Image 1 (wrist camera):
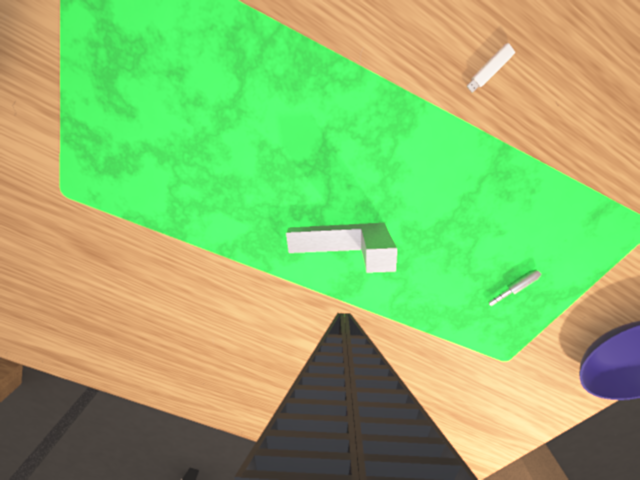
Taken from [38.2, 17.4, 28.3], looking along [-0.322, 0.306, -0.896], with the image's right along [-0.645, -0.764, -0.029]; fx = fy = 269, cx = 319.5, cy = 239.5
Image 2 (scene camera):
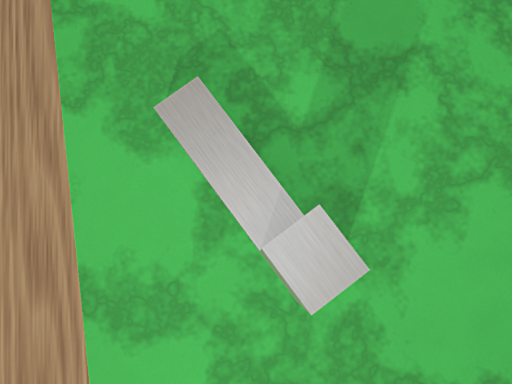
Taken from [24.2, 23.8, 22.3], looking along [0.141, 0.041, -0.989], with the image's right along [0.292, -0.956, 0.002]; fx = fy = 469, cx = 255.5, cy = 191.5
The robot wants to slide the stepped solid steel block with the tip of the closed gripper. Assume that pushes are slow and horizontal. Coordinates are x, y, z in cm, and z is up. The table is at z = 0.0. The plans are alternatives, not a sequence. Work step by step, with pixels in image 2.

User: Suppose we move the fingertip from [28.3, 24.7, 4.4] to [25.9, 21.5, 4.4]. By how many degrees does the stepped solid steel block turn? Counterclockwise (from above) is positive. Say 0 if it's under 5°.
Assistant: Center of mass: [270, 216]
Path: [262, 154] to [326, 237]
Looking along the push, its line passes 1.0 cm left of the center of mass.
Pushing on the left turns it clockwise.
Answer: -6

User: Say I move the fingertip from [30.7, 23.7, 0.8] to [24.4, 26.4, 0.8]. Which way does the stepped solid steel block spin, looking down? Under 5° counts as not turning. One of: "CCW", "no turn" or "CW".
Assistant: Center of mass: [270, 216]
Path: [297, 129] to [202, 240]
Looking along the push, its line passes 1.7 cm right of the center of mass.
Pushing on the right turns it counterclockwise.
Answer: CCW

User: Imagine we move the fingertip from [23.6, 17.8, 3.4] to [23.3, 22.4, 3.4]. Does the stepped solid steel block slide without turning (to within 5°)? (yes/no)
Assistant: Center of mass: [270, 216]
Path: [396, 321] to [282, 294]
Looking along the push, its line passes 3.1 cm left of the center of mass.
Pushing on the left turns it clockwise.
Answer: no

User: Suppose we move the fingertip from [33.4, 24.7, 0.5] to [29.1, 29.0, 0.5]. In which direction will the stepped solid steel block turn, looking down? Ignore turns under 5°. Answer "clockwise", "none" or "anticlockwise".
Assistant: Center of mass: [270, 216]
Path: [291, 73] to [180, 131]
Looking along the push, its line passes 5.7 cm right of the center of mass.
Pushing on the right turns it counterclockwise.
Answer: anticlockwise

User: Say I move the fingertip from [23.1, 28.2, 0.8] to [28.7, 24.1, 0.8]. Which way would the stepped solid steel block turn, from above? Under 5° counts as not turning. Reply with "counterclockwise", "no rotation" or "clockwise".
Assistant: Center of mass: [270, 216]
Path: [154, 256] to [276, 166]
Looking along the push, its line passes 1.8 cm left of the center of mass.
Pushing on the left turns it clockwise.
Answer: clockwise
